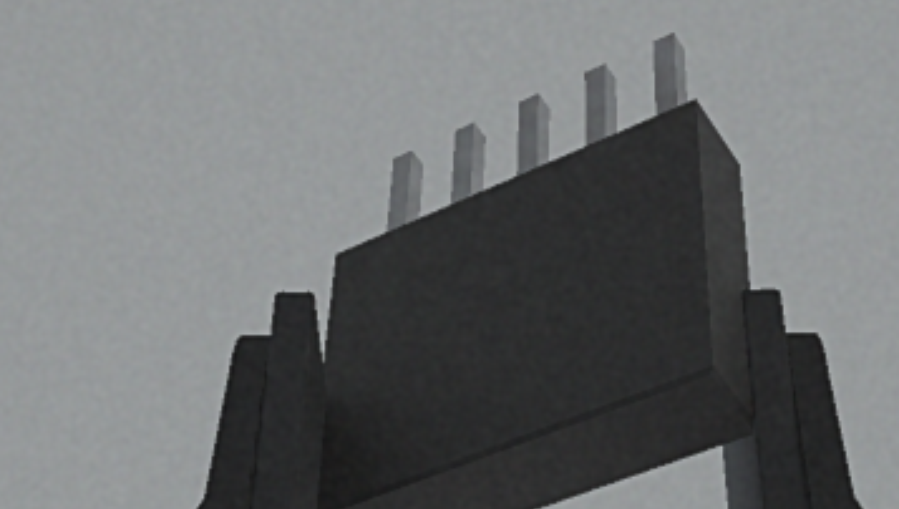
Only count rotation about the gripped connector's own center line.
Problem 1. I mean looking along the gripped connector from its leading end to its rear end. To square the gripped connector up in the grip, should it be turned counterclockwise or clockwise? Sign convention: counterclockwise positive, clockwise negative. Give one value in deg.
30

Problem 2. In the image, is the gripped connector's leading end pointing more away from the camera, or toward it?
away
